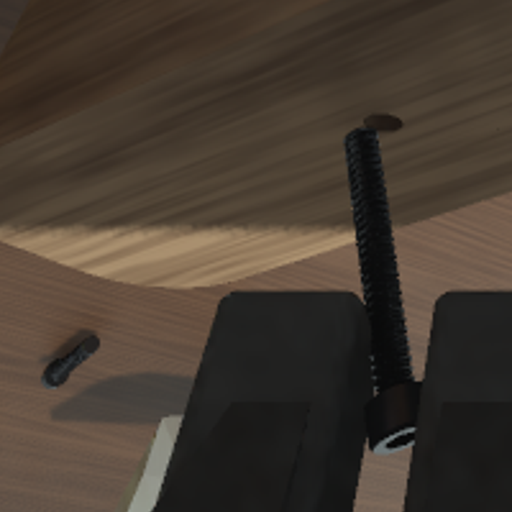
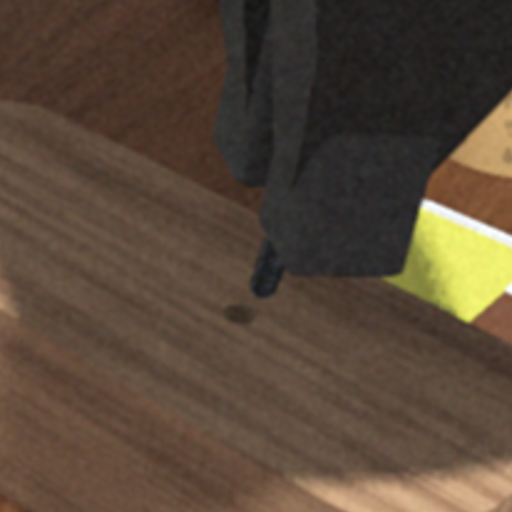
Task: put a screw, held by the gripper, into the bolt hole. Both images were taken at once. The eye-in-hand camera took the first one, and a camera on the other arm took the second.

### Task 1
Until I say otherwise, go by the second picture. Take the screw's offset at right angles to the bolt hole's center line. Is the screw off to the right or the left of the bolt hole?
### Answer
It's off to the right.
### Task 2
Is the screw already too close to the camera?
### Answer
No
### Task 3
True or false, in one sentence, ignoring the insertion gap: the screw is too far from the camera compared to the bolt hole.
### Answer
True, it is too far from the camera.
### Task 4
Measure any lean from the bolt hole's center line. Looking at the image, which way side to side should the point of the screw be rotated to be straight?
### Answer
Right
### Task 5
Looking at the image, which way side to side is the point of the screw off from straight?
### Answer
Left
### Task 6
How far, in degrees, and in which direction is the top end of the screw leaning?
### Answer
7° to the right
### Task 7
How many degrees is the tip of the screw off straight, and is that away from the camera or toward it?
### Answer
19°, away from the camera
